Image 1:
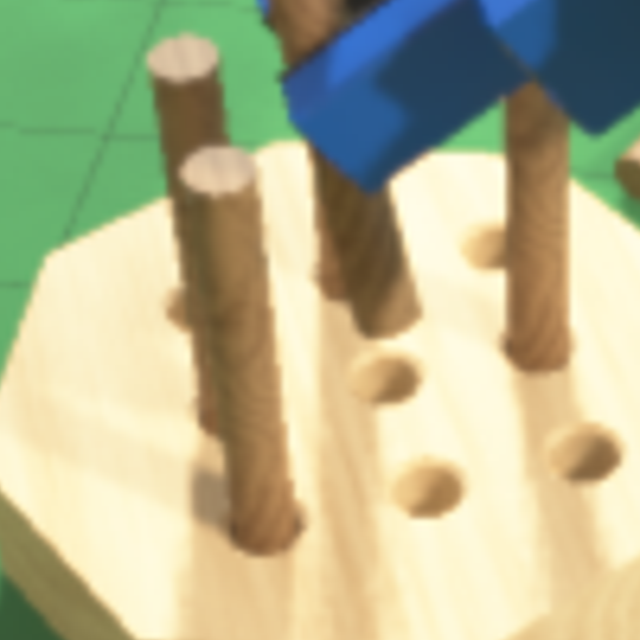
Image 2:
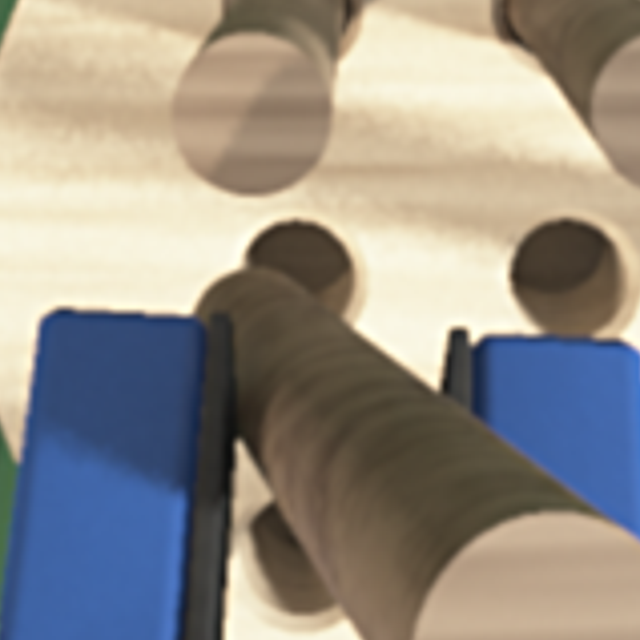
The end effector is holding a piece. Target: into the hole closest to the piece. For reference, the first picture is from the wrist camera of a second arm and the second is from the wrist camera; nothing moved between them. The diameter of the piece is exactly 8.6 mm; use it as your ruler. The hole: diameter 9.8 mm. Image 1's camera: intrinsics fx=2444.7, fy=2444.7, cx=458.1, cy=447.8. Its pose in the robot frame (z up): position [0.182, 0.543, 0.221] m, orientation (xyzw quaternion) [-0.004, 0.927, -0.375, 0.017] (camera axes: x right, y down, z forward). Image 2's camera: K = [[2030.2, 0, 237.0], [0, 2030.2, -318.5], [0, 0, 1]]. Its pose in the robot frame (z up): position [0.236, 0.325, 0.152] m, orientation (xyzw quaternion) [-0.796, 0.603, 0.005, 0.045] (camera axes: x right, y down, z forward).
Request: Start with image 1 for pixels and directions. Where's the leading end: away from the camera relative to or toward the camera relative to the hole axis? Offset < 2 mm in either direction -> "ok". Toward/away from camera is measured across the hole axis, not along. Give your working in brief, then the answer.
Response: Image 1: leading end at (388, 319), hole at (426, 487)
Image 2: leading end at (252, 334), hole at (296, 281)
Let g be the gap along the axis, d the offset away from image 1's camera, and s the offset to the right in image 1
s ≈ -3.6 mm
In image 1 it looks 20.9 mm out along the axis: 0.68 g + 0.73 d + 0.01 s = 20.9
In image 2 it looks -2.3 mm across the axis (right is positive): 1.0 d - 0.05 s = -2.3
Solving: g = 33.5 mm, d = -2.5 mm
Answer: toward

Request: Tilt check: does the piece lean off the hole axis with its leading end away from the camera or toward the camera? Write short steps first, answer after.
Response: Leading end at (388, 319)
30 mm back along its center line: (334, 110)
If it were straight, that would be at (375, 126)
The difference has a component of 22.9 px away from the camera
At about 5.43 px/mm, that's 22.9 / 5.43 = 4.2 mm
Its tail end leans asin(4.2 / 30) = 8° that way, so its leading end points toward the camera
Answer: toward

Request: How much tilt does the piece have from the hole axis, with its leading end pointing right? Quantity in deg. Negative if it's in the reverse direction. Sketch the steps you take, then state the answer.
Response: Leading end at (388, 319)
30 mm back along its center line: (334, 110)
If it were straight, that would be at (375, 126)
The difference has a component of 40.4 px left
At about 8.72 px/mm, that's 40.4 / 8.72 = 4.6 mm
Its tail end leans asin(4.6 / 30) = 9° that way, so its leading end points right
Answer: +9

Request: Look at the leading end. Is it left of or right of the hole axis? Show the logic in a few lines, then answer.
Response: Leading end at (388, 319), hole at (426, 487)
Gap along the axis ≈ 33.2 mm
Pushed straight in, it lands at (400, 502)
Its miss has a component of 27.0 px left
Scale that way ≈ 7.52 px/mm
Offset = 27.0 / 7.52 = 3.6 mm
Answer: left
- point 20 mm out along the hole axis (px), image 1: (420, 380)
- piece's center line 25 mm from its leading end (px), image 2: (305, 393)
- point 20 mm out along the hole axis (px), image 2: (286, 344)
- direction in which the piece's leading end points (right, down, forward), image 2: [-0.11, 0.19, 0.98]
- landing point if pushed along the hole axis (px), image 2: (275, 231)
